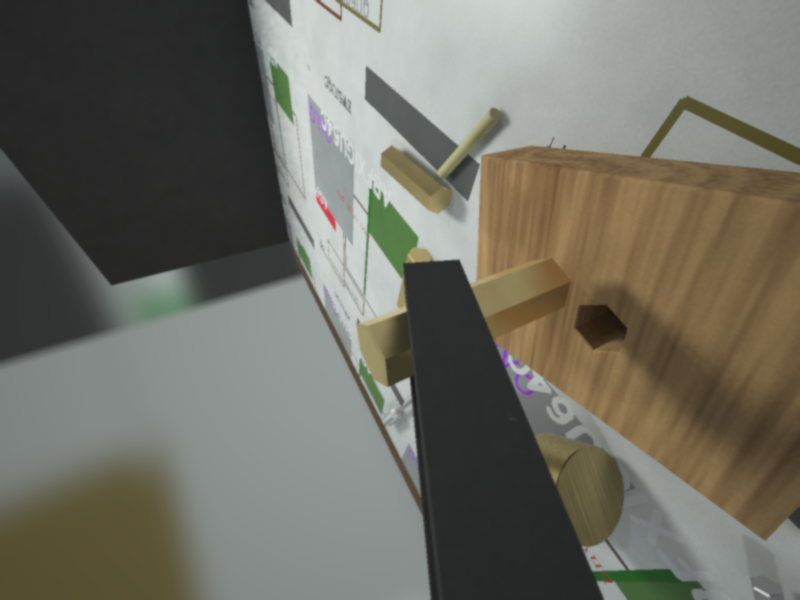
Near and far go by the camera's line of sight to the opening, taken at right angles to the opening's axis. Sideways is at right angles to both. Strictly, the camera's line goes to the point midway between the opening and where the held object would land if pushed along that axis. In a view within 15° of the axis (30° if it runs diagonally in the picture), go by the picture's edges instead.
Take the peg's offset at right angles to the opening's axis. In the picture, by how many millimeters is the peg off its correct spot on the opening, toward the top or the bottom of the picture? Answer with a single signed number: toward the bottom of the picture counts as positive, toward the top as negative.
-18.4 mm
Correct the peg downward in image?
Yes
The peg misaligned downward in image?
No
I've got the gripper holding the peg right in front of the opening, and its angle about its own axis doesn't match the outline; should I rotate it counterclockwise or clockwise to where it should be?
Rotate it 2° counterclockwise.
